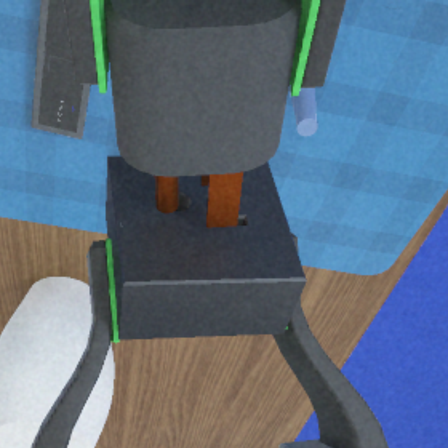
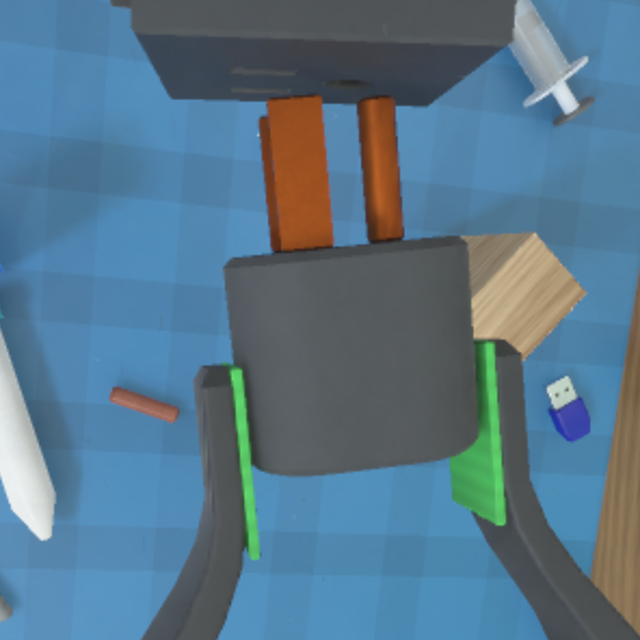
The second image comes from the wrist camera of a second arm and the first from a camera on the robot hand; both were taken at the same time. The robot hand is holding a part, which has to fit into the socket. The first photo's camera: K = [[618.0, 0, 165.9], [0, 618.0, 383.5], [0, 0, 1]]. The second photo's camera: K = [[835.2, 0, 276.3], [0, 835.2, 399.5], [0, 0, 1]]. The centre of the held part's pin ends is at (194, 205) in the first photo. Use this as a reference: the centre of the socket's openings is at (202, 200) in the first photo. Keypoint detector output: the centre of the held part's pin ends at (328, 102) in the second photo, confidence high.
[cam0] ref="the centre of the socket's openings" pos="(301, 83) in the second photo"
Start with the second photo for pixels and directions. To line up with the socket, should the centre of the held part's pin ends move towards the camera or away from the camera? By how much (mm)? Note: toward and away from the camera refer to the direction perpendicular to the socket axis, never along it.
Away, 5 mm
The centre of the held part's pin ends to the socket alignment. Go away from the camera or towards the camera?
Away
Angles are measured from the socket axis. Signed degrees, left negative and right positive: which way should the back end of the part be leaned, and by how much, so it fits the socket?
-7.2°
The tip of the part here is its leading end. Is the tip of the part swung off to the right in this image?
No.
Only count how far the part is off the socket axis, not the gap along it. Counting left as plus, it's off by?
-3 mm
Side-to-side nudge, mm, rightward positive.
-3 mm
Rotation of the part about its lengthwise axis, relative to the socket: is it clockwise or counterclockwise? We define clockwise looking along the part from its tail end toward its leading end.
Clockwise
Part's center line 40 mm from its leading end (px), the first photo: (200, 13)
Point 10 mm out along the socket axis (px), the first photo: (210, 163)
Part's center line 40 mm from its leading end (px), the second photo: (355, 417)
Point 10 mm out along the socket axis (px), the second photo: (299, 163)
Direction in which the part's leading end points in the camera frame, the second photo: [-0.10, -0.98, -0.18]
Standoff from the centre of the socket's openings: 3 mm
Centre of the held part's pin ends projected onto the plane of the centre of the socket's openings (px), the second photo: (329, 76)
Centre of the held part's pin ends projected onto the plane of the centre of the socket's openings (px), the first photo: (192, 216)
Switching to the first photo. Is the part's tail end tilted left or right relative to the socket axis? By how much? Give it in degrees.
Left, 6.8°
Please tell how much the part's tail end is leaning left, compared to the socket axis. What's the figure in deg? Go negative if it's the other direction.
6.8
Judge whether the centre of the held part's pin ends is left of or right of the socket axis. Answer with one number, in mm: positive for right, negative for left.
-2
